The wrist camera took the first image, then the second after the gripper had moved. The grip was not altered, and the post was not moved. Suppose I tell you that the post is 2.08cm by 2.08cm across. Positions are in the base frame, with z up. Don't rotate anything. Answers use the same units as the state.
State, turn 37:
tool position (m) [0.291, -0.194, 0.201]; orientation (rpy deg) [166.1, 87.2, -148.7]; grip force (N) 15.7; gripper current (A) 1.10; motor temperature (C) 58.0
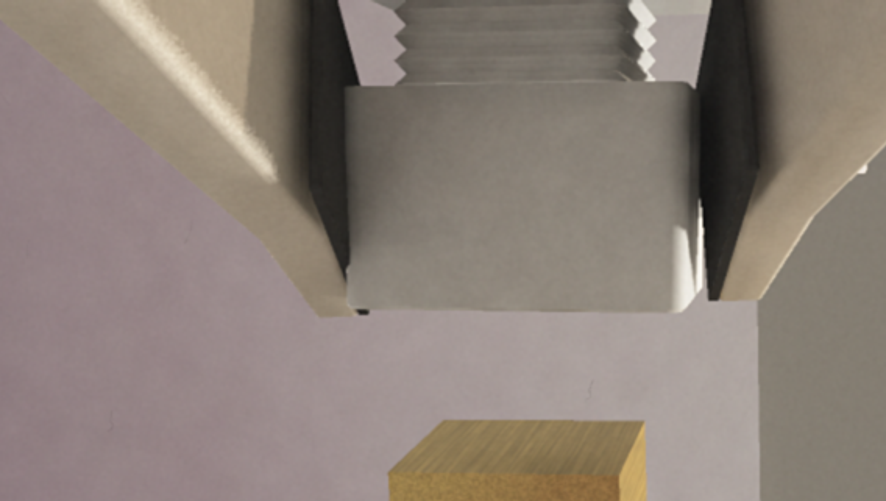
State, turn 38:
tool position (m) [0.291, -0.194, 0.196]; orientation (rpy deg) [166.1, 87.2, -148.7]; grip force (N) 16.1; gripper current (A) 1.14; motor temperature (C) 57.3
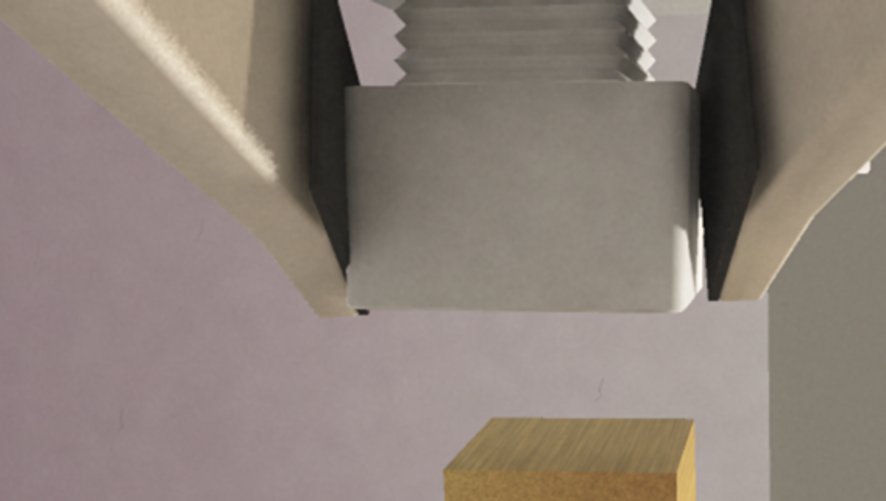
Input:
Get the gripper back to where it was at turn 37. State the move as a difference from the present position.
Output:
[0.000, 0.000, 0.005]
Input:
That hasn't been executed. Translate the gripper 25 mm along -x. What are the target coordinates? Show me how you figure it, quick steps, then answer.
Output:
Now at [0.291, -0.194, 0.196]
Move by [-0.025, 0.000, 0.000]
x: 0.291 - 0.025 = 0.266
y: -0.194 + 0.000 = -0.194
z: 0.196 + 0.000 = 0.196
=> [0.266, -0.194, 0.196]
